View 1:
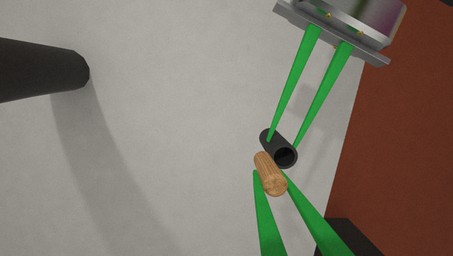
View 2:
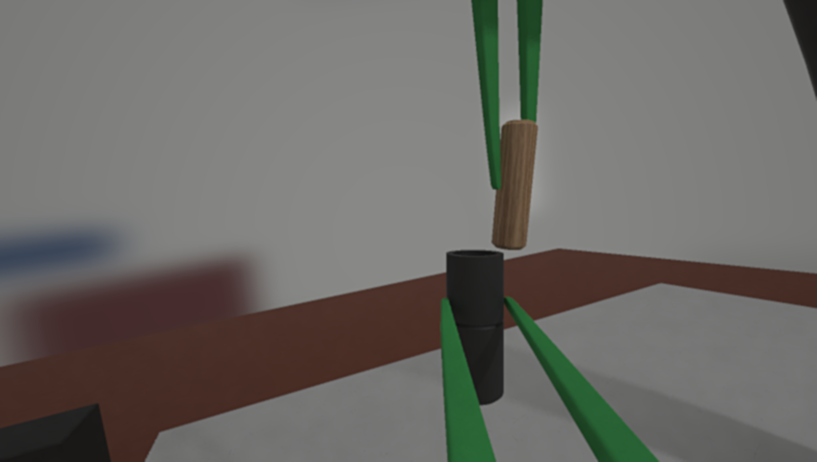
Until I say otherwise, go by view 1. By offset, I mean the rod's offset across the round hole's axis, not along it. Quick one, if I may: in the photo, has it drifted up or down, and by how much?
Down, 1.4 mm
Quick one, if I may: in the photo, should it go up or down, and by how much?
Up, 1.4 mm
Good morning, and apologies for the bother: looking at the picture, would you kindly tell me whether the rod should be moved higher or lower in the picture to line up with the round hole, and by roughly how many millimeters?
Higher, by 1.4 mm
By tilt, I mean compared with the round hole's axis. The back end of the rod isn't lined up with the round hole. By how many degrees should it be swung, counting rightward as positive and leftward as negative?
+2°
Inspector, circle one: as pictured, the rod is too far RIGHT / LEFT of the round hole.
Left
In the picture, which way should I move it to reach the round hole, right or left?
right
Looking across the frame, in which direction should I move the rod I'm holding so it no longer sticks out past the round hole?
To the right.
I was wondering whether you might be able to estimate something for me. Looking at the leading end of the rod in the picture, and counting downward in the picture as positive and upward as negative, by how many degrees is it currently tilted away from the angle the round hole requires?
+5°
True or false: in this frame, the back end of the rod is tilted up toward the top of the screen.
True
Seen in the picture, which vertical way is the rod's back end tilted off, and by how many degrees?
Up, 5°
